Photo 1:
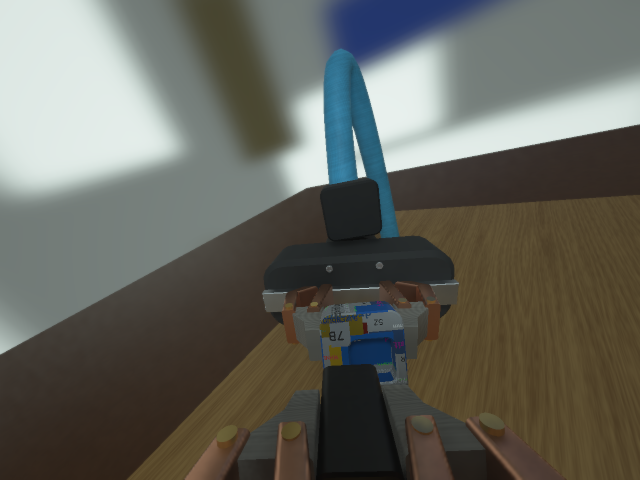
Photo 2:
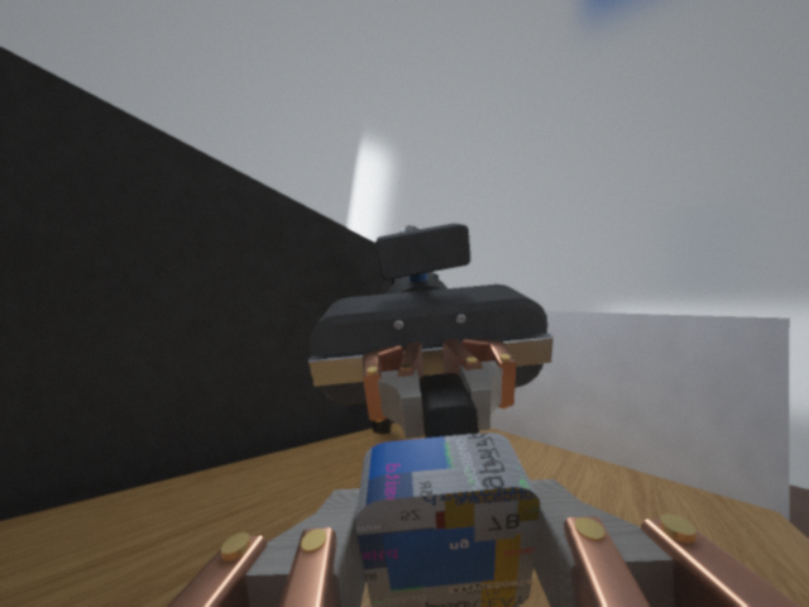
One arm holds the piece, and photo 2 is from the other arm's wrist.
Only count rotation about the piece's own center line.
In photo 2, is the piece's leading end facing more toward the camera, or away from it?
toward
